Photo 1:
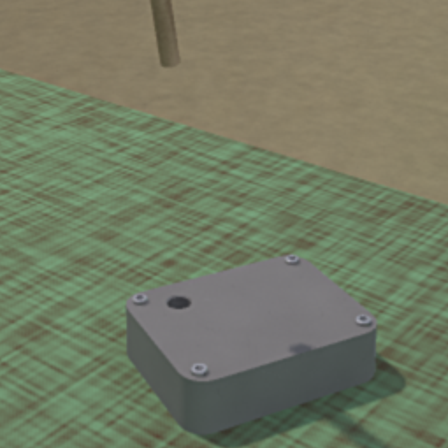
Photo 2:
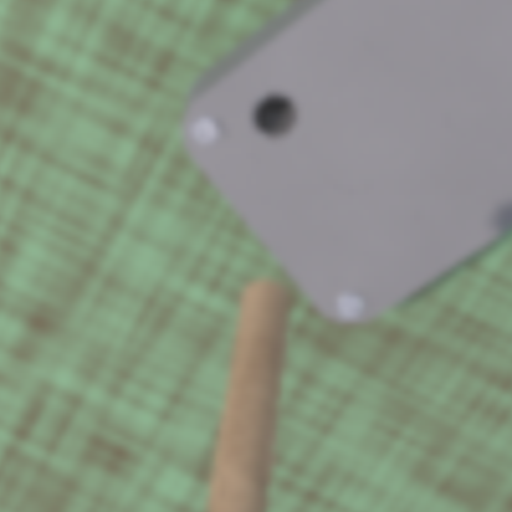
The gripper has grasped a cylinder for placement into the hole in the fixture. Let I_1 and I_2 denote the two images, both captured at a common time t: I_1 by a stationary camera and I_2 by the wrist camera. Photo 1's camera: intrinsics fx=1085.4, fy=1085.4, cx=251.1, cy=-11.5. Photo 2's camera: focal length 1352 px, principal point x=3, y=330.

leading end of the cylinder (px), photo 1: x=170, y=62
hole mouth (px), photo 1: x=179, y=301
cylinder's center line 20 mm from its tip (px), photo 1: x=161, y=6
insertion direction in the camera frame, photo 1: [-0.01, 0.97, 0.25]
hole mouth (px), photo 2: x=275, y=116
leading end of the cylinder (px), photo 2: x=266, y=299
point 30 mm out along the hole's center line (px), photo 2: x=278, y=166
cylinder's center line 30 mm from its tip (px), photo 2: x=245, y=450
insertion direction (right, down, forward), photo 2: [0.16, -0.42, 0.89]
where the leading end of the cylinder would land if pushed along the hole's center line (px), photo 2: x=261, y=120
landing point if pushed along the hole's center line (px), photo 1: x=171, y=302
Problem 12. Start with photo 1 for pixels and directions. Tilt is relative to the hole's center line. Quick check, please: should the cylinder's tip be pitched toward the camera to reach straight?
Yes
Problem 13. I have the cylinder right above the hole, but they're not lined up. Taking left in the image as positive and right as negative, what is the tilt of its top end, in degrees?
7.6°
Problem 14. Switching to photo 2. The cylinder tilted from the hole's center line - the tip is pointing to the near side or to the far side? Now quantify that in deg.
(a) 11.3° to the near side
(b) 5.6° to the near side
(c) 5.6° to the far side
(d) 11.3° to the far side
a
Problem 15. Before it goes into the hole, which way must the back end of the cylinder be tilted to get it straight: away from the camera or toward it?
The back end must be tilted 11.3° toward the camera.
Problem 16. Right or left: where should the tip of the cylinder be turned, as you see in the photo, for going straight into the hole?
left
